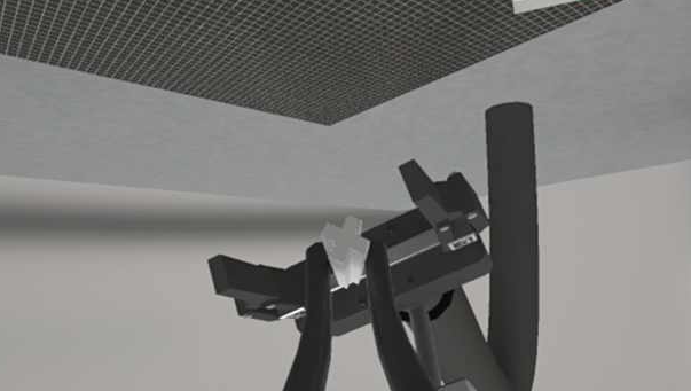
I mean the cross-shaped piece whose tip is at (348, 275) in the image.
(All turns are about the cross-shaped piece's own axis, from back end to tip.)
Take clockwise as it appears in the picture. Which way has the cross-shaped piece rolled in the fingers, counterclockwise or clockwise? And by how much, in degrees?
clockwise, 29°

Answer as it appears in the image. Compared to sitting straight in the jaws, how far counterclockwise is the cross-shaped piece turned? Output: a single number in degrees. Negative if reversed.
-29

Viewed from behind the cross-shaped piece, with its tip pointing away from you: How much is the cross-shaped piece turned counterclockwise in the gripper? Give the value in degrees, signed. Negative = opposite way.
-29
